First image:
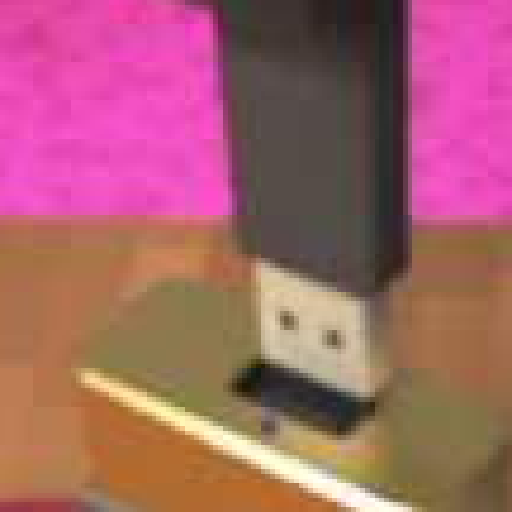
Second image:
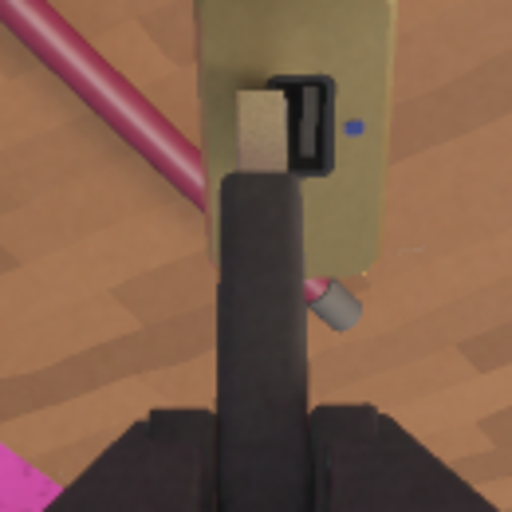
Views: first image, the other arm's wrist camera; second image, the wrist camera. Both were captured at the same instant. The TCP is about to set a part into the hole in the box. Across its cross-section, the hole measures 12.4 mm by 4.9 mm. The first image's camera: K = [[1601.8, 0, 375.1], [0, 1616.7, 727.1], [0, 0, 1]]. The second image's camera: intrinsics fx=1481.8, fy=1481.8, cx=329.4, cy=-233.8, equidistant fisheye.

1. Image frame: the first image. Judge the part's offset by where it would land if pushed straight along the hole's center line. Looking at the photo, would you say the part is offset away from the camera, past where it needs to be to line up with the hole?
Yes
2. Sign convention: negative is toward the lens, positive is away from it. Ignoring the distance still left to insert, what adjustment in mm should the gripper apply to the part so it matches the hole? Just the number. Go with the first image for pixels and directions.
-3
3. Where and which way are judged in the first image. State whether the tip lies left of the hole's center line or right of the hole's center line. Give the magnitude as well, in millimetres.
3 mm right
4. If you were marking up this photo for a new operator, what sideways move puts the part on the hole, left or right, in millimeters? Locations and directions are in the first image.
Left, 3 mm
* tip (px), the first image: x=326, y=367
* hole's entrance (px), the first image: x=302, y=396
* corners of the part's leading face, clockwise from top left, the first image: x=262, y=358, x=289, y=334, x=392, y=376, x=365, y=402
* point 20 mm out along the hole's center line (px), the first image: x=288, y=211
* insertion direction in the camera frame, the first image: [0.02, 0.62, 0.78]
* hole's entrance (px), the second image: x=300, y=127
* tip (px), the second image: x=261, y=133
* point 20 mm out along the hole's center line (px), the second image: x=309, y=285
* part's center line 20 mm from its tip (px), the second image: x=262, y=294
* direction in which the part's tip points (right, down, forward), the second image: [-0.04, -0.51, 0.86]
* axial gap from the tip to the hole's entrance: 1 mm
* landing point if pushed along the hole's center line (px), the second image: x=260, y=126
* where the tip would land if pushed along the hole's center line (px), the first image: x=327, y=375
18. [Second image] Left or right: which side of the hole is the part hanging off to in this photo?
left
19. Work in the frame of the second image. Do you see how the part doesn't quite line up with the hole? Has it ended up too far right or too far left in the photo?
It's ended up too far left.
